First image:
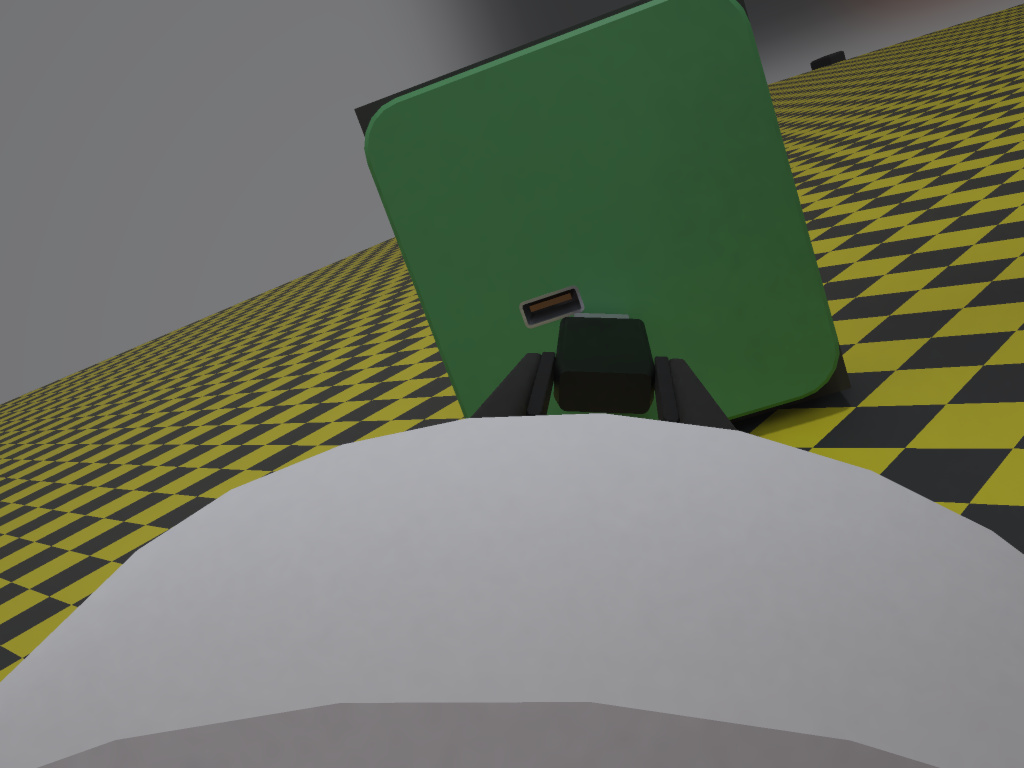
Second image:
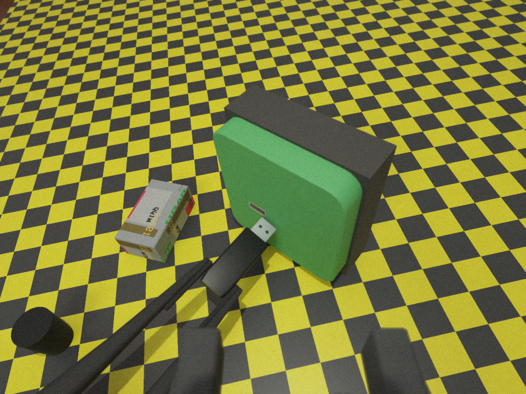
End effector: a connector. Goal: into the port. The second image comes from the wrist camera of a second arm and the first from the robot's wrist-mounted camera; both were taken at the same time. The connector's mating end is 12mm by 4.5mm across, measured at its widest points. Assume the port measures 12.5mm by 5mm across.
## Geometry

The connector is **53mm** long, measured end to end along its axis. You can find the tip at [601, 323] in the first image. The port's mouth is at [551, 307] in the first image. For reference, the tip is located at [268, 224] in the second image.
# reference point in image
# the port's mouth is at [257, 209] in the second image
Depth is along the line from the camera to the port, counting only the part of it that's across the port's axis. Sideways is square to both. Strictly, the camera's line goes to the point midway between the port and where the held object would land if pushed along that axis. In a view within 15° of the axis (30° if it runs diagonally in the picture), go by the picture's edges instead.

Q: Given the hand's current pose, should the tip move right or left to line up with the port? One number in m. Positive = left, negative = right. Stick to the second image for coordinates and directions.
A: 0.011
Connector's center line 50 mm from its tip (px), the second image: [214, 285]
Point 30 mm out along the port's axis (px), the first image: [542, 340]
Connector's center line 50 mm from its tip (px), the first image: [604, 387]

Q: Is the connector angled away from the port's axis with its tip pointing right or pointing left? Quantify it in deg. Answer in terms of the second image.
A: Left, 1°

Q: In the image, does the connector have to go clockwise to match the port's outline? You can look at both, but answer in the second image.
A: No.

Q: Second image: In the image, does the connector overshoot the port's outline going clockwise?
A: Yes.
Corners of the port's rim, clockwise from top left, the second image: [249, 202], [264, 211], [265, 216], [250, 206]
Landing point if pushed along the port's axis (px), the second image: [269, 222]
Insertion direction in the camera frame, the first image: [0.10, -0.28, 0.95]
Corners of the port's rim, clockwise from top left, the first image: [521, 305], [574, 287], [581, 308], [528, 326]

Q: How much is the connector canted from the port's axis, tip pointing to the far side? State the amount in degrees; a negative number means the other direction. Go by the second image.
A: 1
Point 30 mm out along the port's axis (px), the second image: [224, 243]

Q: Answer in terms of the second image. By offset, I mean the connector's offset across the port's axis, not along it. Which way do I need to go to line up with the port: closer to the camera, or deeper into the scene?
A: Closer to the camera.

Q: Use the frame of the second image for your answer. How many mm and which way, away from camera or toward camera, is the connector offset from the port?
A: 2 mm away from the camera.
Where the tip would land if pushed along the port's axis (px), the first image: [601, 322]
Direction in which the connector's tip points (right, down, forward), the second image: [0.62, -0.65, 0.44]

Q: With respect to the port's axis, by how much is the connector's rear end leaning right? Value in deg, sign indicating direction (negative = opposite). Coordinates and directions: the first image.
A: 1
